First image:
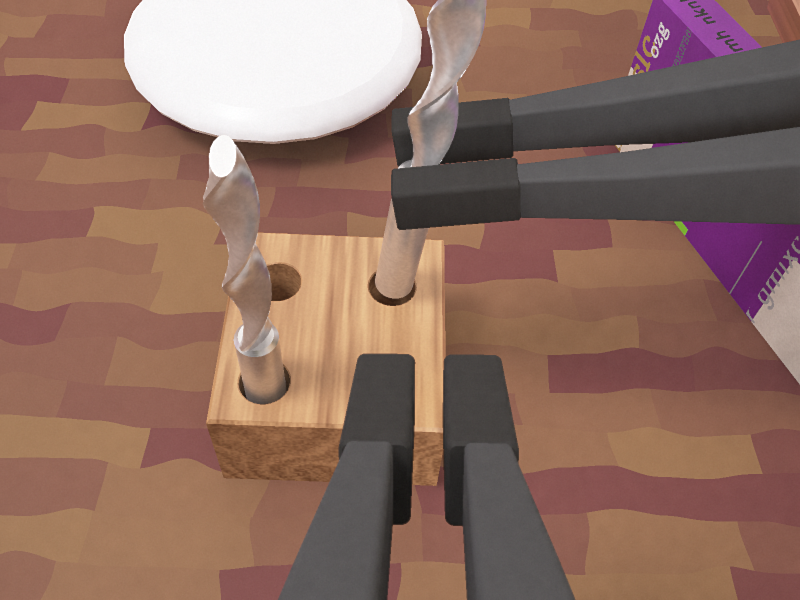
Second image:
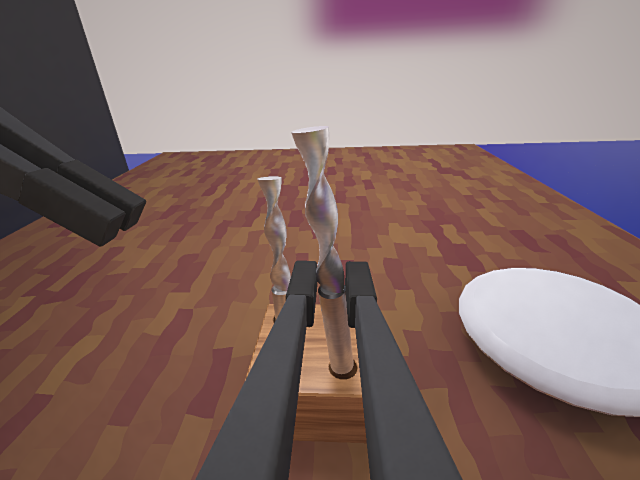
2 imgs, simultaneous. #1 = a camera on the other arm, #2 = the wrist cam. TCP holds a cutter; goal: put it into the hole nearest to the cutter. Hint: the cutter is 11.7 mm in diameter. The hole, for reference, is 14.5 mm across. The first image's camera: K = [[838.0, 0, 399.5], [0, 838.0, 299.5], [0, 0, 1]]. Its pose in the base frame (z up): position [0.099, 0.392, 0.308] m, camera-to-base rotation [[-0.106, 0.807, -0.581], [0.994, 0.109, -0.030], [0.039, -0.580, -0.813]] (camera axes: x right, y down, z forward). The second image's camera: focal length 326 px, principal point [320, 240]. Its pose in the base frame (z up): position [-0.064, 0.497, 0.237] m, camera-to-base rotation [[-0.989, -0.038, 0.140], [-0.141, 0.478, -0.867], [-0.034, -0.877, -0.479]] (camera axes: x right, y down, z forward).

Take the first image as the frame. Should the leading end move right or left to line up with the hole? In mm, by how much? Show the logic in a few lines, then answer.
Leading end at [393, 284], hole at [392, 286]
Gap along the axis ≈ 1.7 mm
Pushed straight in, it lands at [393, 287]
Its miss has a component of 1.3 px right
Scale that way ≈ 3.24 px/mm
Offset = 1.3 / 3.24 = 0.4 mm
Answer: 0.4 mm left
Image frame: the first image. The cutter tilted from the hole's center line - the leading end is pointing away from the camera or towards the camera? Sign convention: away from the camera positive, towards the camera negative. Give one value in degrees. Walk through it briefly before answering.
If it were straight, the cutter would be seen about 37° from end-on
It's seen about 32° from end-on
Its top leans 37 - 32 = 5° towards the camera, so its leading end points away from the camera
Answer: +5
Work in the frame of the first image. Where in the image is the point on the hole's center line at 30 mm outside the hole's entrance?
[395, 222]
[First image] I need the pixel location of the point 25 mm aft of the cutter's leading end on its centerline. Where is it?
[404, 237]
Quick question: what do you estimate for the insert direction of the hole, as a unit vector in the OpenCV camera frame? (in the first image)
[-0.04, 0.58, 0.81]
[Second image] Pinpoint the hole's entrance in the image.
[343, 367]
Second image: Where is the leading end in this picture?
[342, 365]
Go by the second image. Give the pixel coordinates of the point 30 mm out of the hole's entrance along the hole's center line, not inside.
[343, 322]
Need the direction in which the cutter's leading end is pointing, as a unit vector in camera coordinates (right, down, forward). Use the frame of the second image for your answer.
[0.12, 0.83, 0.55]
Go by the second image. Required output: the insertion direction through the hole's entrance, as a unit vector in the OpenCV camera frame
[0.03, 0.88, 0.48]
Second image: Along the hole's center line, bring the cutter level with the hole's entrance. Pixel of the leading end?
[342, 367]
